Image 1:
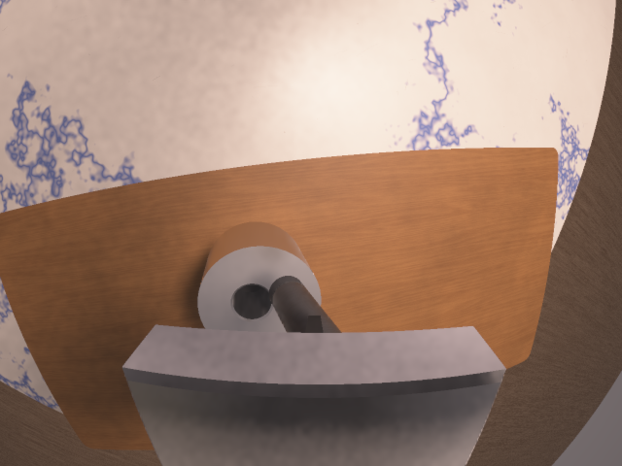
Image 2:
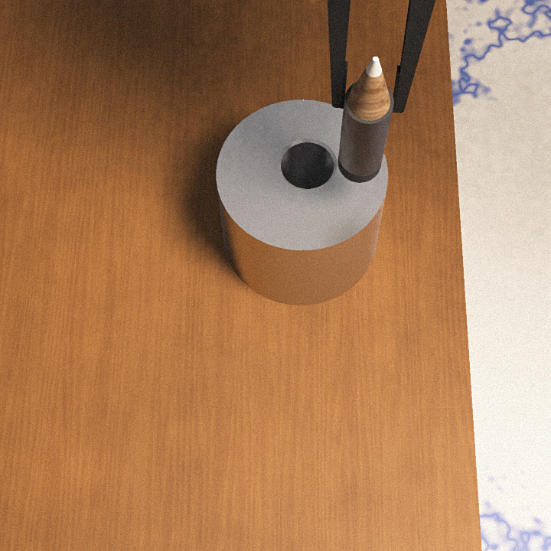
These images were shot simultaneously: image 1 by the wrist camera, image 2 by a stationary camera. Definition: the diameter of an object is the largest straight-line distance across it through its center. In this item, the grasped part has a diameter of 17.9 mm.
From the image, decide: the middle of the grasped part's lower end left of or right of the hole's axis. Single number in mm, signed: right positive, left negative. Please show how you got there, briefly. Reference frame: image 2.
Leading end at (359, 163), hole at (307, 164)
Gap along the axis ≈ 34.0 mm
Pushed straight in, it lands at (354, 201)
Its miss has a component of 49.9 px right
Scale that way ≈ 2.24 px/mm
Offset = 49.9 / 2.24 = 22.3 mm
=> 22.3
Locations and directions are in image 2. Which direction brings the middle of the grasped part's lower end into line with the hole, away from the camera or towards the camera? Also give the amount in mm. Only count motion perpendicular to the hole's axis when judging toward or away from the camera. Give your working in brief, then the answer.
Image 2: leading end at (359, 163), hole at (307, 164)
Image 1: leading end at (285, 291), hole at (252, 303)
Let g be the gap along the axis, d the offset away from image 2's camera, and s the offset to the right in image 2
s ≈ 22.3 mm
In image 2 it looks 1.0 mm out along the axis: 0.5 g + 0.87 d - 0.04 s = 1.0
In image 1 it looks 17.2 mm across the axis (right is positive): -1.0 d = 17.2
Solving: g = 33.7 mm, d = -17.2 mm
=> 17.2 mm away
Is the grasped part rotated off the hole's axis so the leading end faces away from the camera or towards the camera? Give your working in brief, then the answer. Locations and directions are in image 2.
If it were straight, the grasped part would be seen about 30° from end-on
It's seen about 23° from end-on
Its tail end leans 30 - 23 = 7° towards the camera, so its leading end points away from the camera
=> Away
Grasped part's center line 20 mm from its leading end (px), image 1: (297, 309)
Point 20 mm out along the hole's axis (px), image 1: (253, 319)
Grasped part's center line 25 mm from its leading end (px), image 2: (363, 138)
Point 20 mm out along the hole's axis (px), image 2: (308, 141)
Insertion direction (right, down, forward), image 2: [0.01, 0.40, 0.92]
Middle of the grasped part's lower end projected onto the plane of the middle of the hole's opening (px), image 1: (278, 267)
